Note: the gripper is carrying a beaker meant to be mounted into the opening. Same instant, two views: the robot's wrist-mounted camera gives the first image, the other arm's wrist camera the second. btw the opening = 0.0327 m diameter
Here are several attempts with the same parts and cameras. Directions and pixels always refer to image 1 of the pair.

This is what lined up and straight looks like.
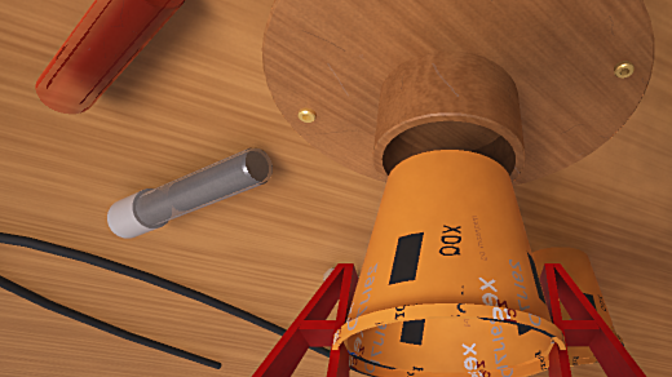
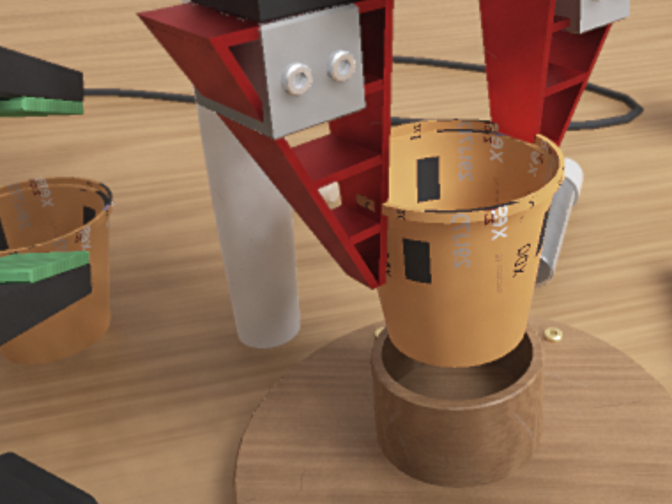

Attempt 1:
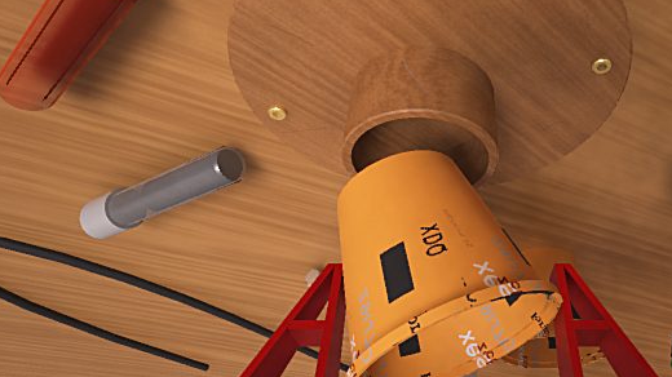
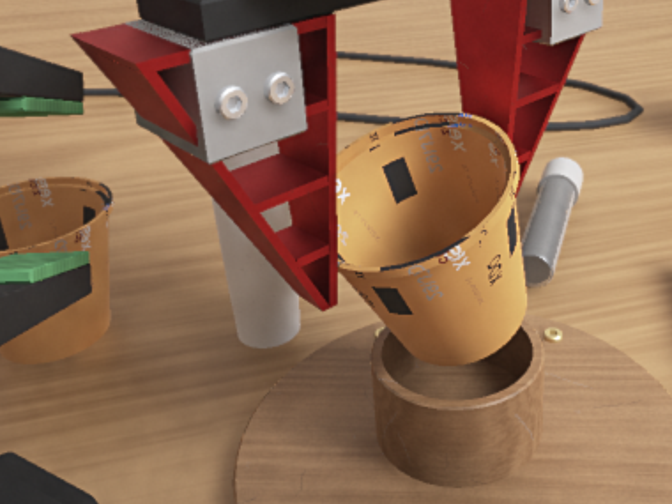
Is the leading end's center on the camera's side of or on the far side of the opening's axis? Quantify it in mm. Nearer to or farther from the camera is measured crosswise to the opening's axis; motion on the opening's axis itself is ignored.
Far side, 3.7 mm
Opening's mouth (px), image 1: [420, 161]
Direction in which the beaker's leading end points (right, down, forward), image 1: [-0.37, -0.72, 0.59]
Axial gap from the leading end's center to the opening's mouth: 6.2 mm
